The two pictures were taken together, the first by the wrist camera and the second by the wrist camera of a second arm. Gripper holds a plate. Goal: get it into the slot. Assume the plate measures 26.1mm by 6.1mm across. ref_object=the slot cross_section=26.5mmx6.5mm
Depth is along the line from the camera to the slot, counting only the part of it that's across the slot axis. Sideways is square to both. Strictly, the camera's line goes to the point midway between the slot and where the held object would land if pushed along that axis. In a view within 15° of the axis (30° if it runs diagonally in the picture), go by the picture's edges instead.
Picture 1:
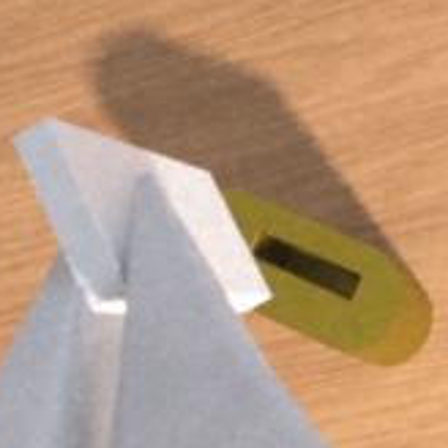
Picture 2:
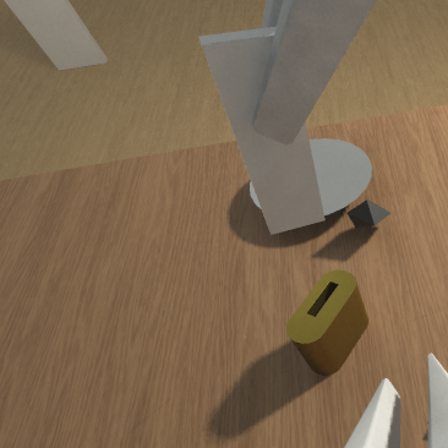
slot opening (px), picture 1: [304, 264]
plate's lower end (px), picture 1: [226, 241]
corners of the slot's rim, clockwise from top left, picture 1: [260, 229], [362, 275], [350, 301], [249, 254]
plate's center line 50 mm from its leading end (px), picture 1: [134, 224]
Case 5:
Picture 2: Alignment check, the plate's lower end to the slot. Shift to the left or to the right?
left
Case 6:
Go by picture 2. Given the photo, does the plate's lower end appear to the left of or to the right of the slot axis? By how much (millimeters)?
right, 4.0 mm
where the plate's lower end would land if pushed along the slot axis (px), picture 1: [305, 283]
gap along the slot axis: 59.3 mm
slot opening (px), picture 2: [322, 298]
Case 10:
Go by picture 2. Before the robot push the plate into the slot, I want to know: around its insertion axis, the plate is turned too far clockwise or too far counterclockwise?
Too far clockwise
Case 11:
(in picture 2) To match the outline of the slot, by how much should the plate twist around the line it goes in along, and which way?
Anticlockwise, 38.5°.
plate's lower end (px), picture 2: [296, 223]
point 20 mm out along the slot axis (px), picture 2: [312, 277]
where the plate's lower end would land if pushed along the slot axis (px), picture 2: [329, 298]
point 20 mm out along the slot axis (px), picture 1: [281, 250]
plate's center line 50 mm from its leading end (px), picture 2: [266, 117]
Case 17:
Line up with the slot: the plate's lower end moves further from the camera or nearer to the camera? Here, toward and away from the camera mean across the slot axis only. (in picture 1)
further
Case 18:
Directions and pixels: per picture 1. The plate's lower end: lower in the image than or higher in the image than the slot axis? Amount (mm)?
lower, 3.8 mm
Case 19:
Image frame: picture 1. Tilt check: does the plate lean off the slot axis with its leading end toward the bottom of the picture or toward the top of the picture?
up
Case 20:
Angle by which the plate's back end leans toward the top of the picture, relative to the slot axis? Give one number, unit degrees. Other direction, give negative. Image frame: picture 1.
-4.9
